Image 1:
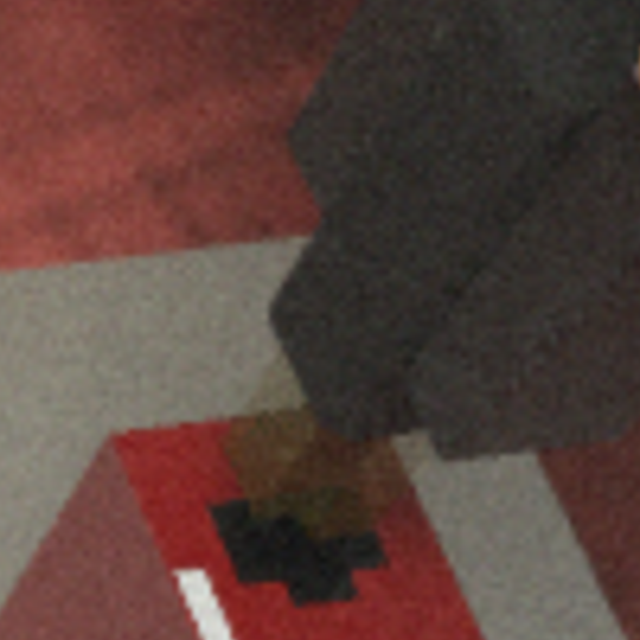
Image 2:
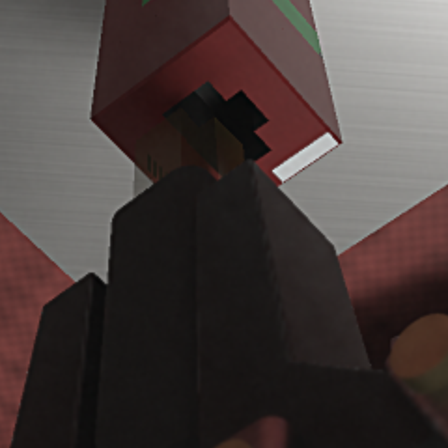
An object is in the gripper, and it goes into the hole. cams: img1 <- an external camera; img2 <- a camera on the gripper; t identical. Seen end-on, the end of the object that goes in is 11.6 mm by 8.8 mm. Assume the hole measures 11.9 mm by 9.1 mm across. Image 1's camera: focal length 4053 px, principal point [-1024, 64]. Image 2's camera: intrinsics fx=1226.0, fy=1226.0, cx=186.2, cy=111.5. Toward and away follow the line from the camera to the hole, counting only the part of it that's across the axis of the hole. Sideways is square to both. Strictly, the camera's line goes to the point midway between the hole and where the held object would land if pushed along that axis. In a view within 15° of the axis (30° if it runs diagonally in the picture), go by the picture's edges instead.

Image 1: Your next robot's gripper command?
Move the object 1.8 mm right and 2.7 mm towards the camera. Then slide it straight in.
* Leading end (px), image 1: [310, 471]
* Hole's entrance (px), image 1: [297, 534]
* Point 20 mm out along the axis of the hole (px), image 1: [404, 386]
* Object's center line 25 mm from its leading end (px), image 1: [441, 277]
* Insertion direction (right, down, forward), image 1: [-0.10, 0.60, 0.80]
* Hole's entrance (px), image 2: [217, 132]
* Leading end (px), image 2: [191, 156]
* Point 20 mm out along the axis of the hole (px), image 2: [222, 229]
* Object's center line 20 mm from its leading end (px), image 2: [194, 261]
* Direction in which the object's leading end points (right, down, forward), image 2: [-0.01, -0.49, 0.87]
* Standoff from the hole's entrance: 3.4 mm
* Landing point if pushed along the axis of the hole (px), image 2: [191, 141]
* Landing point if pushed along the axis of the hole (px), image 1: [293, 496]
